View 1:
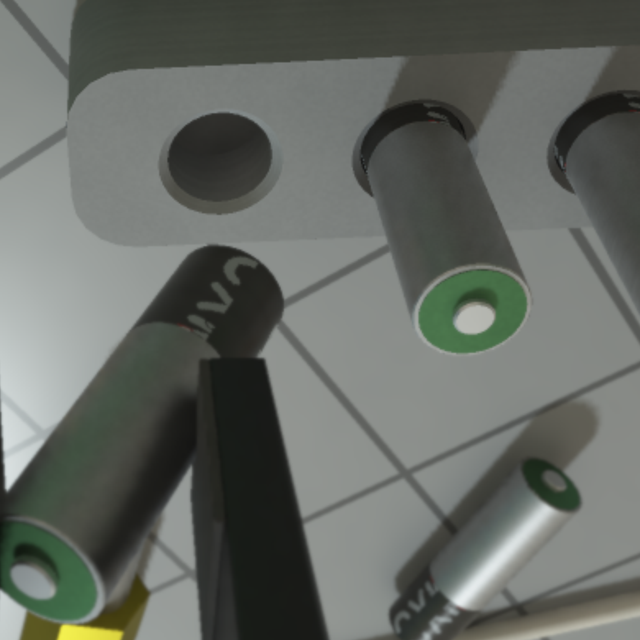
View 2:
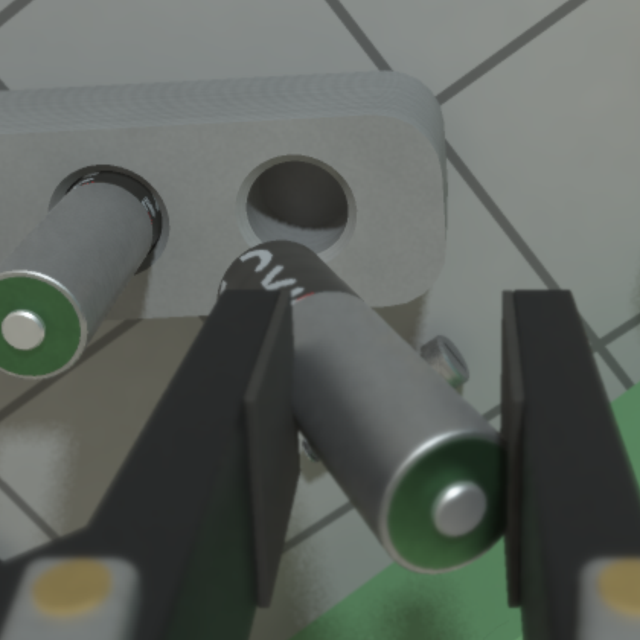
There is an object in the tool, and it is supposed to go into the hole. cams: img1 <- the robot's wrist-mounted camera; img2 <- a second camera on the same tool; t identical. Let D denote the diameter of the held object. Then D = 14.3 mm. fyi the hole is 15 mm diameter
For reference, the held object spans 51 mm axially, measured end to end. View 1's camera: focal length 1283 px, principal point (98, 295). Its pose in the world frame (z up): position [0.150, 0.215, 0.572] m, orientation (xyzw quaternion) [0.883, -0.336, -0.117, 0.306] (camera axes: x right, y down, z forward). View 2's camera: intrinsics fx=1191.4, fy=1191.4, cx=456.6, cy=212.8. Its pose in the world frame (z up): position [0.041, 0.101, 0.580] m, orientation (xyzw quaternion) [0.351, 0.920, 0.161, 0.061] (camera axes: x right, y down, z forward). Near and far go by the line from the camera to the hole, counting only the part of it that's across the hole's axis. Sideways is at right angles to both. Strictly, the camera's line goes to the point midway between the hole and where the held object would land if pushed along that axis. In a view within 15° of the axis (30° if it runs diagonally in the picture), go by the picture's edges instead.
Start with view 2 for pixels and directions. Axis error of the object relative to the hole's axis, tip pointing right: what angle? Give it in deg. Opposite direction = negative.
-25
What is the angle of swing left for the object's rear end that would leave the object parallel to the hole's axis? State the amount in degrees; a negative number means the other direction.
25
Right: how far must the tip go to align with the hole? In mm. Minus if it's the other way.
-0.8
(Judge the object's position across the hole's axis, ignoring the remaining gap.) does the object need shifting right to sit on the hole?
no
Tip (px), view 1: (230, 292)
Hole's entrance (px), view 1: (220, 163)
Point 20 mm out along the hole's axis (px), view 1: (232, 245)
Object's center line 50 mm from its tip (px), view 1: (37, 572)
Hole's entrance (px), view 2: (296, 212)
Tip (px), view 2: (272, 294)
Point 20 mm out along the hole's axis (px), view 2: (276, 265)
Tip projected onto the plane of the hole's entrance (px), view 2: (302, 211)
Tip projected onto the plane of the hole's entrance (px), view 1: (214, 164)
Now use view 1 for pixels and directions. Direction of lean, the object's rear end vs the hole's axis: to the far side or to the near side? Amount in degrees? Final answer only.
Near side, 5°
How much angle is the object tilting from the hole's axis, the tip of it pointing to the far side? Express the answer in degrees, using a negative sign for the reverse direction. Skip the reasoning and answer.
5
